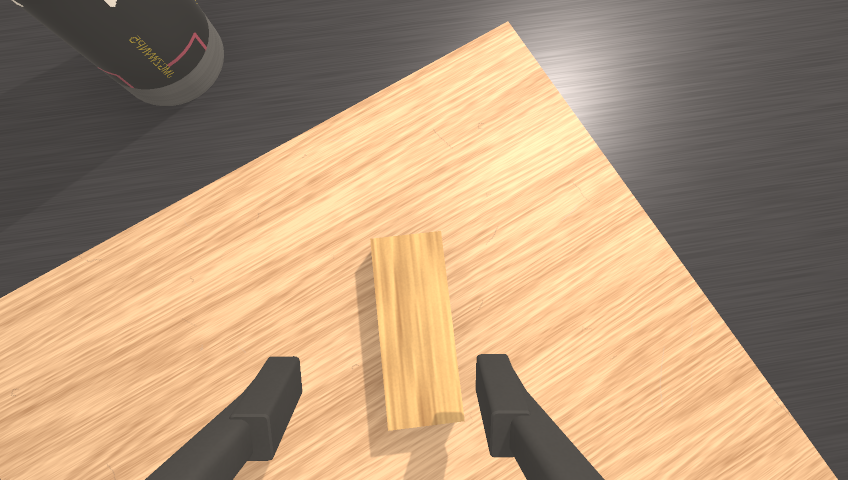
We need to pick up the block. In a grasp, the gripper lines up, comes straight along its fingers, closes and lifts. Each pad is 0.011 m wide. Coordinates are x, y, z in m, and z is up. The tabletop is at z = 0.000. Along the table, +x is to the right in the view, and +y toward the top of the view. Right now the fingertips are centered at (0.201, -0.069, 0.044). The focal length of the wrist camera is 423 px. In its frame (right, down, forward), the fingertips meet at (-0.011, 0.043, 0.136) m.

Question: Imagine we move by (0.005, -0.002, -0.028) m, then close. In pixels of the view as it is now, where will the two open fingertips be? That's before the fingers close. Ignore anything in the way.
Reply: (333, 370) and (478, 368)

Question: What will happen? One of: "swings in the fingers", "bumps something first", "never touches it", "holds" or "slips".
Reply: holds
